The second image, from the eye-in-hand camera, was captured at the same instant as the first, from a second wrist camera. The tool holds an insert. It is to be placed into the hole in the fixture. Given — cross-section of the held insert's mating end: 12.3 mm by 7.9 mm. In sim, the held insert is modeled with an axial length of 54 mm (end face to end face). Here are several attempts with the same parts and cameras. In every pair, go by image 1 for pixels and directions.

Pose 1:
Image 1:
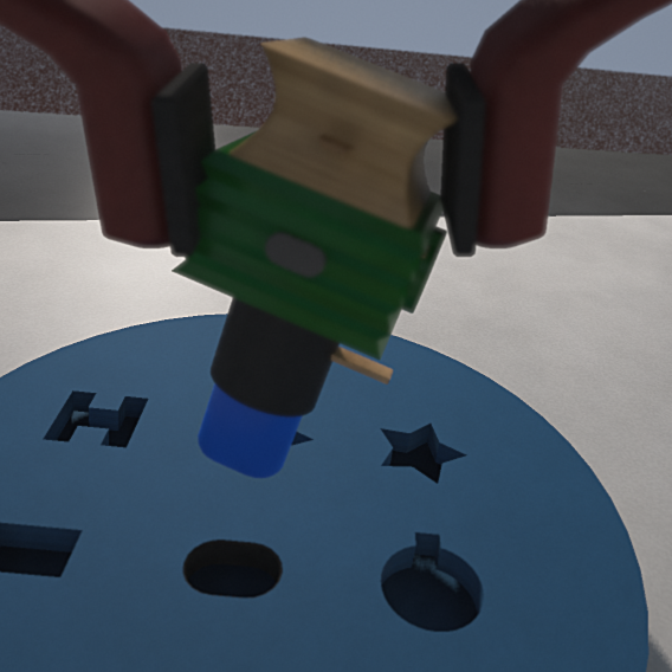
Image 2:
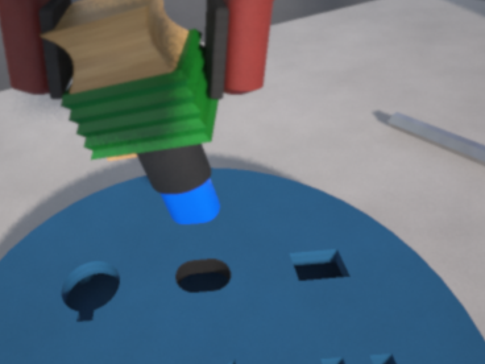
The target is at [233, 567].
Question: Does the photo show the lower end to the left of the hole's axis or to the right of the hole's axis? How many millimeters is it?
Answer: Left, 0.1 mm

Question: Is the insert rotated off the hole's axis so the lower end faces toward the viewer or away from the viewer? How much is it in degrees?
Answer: Toward, 1 degree

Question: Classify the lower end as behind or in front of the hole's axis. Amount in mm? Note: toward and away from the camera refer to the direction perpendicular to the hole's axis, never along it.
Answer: In front, 0.1 mm

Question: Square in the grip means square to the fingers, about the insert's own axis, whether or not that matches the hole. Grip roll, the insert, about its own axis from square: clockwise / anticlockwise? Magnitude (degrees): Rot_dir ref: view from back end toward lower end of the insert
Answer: Clockwise, 12 degrees

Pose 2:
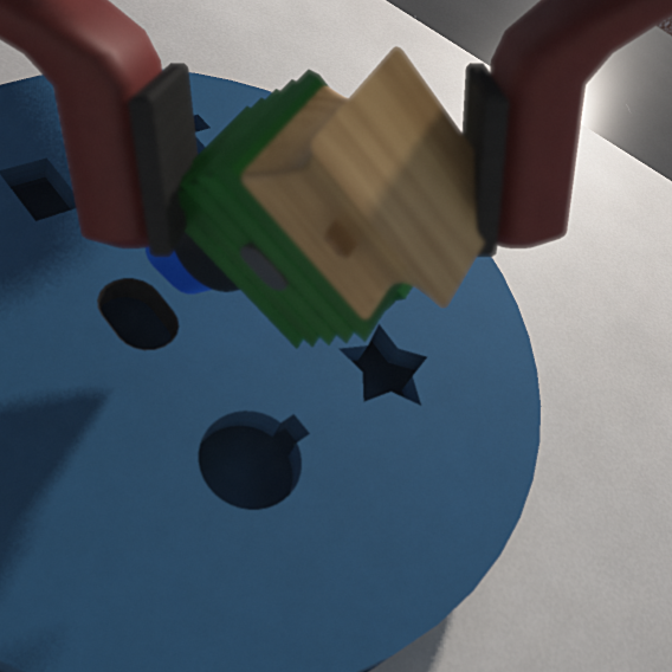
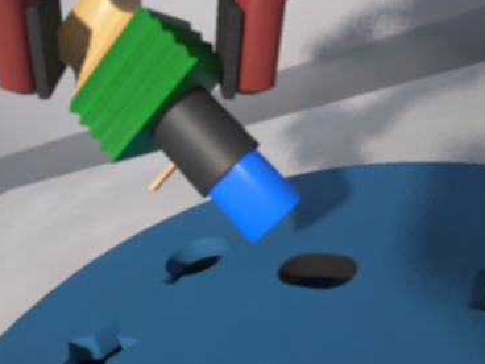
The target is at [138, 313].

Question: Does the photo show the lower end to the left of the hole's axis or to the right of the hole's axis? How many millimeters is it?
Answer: Right, 3.7 mm

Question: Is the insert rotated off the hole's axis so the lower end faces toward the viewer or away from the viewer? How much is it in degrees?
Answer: Away, 25 degrees

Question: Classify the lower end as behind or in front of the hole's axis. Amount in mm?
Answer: Behind, 2.7 mm

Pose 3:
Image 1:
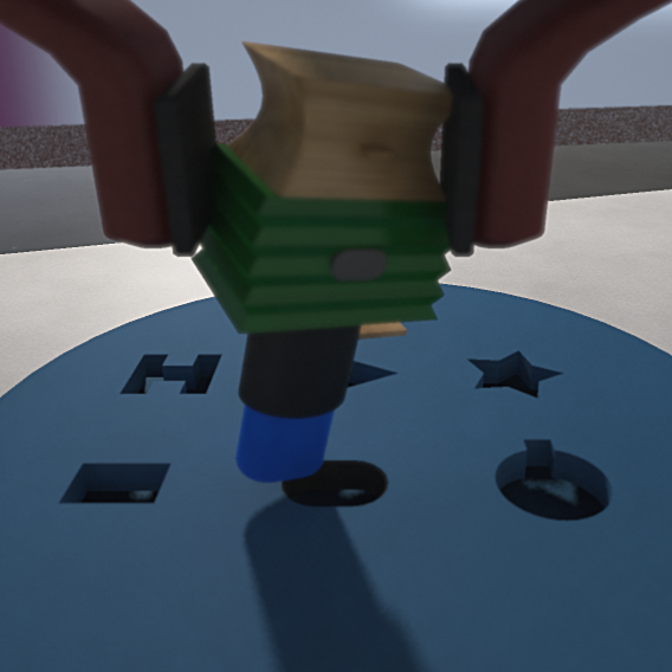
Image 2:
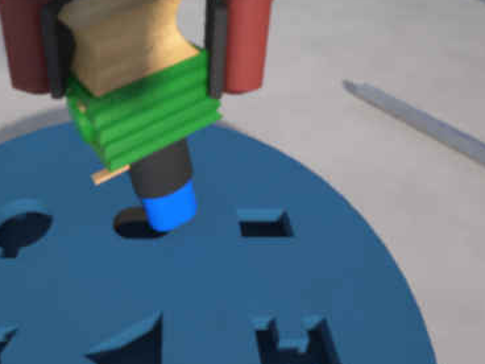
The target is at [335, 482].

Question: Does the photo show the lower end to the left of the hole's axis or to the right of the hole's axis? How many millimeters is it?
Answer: Left, 7.5 mm

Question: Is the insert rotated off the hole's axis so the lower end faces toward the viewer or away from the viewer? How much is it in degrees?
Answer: Away, 4 degrees

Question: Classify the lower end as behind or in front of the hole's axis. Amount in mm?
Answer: Behind, 1.1 mm

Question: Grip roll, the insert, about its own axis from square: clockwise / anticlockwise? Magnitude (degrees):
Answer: Anticlockwise, 28 degrees

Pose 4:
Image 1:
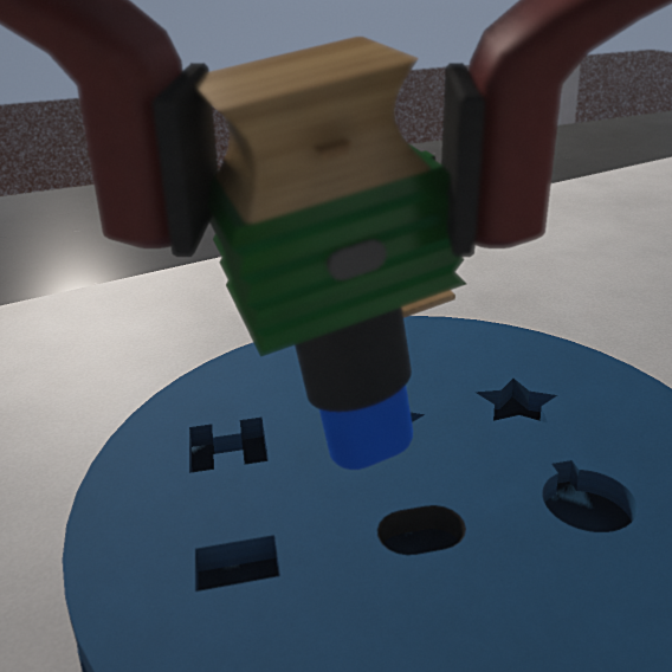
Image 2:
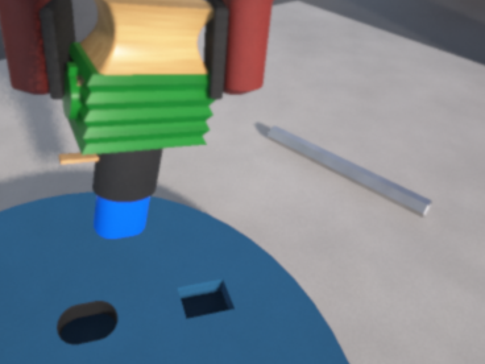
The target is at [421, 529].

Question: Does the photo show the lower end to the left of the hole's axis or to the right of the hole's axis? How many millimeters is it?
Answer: Left, 7.5 mm

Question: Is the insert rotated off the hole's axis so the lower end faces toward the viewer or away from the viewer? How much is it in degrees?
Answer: Away, 6 degrees

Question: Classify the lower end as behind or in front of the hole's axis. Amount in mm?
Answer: In front, 9.0 mm

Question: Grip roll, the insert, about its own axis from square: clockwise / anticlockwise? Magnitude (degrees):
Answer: Anticlockwise, 22 degrees

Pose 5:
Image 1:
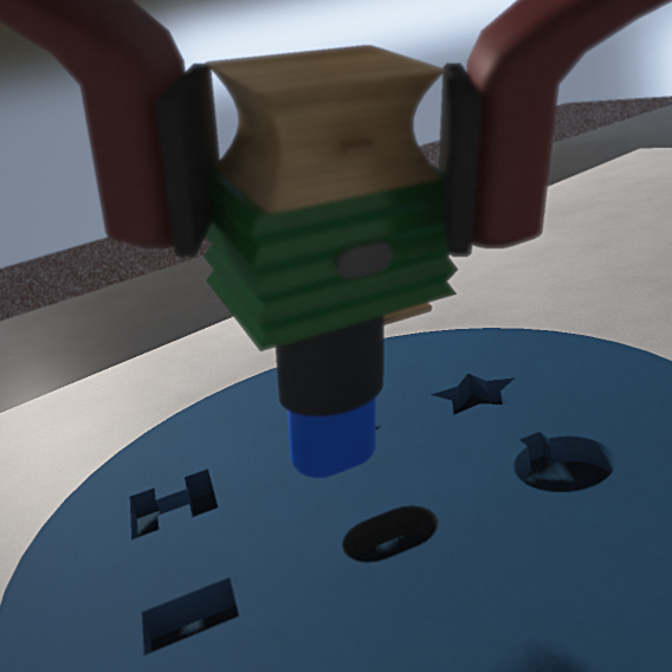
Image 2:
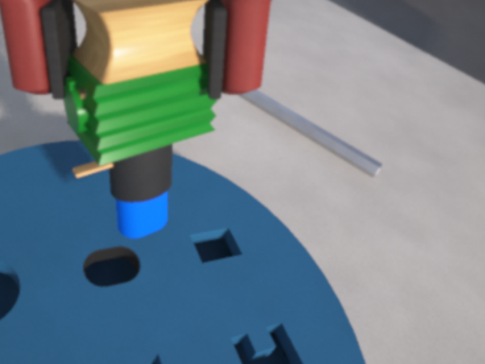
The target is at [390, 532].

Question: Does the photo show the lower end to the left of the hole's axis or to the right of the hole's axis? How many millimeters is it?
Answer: Left, 5.3 mm

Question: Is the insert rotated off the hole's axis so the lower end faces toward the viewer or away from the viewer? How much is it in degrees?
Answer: Away, 12 degrees

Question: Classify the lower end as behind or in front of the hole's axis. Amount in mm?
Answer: In front, 1.4 mm

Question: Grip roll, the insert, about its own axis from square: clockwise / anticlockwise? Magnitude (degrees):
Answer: Anticlockwise, 29 degrees

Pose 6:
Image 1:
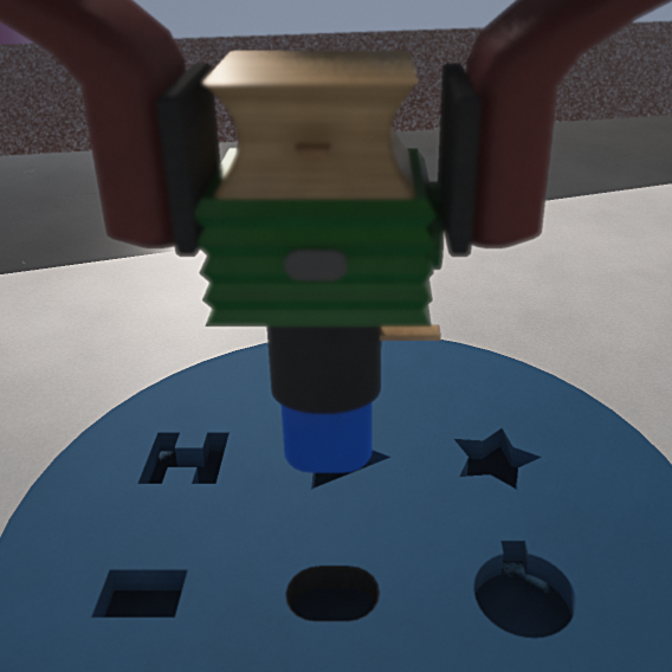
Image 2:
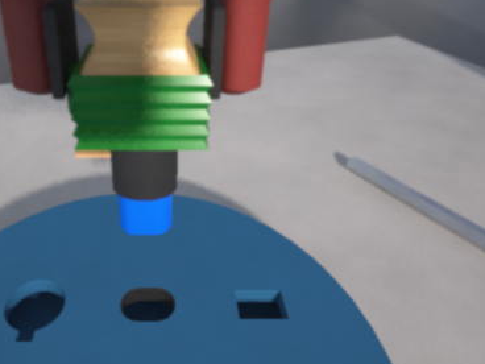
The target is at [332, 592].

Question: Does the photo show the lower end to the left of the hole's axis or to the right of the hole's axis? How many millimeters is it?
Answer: 0.0 mm

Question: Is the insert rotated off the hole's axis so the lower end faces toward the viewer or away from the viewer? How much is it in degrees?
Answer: 0 degrees

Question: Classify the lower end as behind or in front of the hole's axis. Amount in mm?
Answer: 0.0 mm

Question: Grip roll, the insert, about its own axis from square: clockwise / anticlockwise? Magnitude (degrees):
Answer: 0 degrees
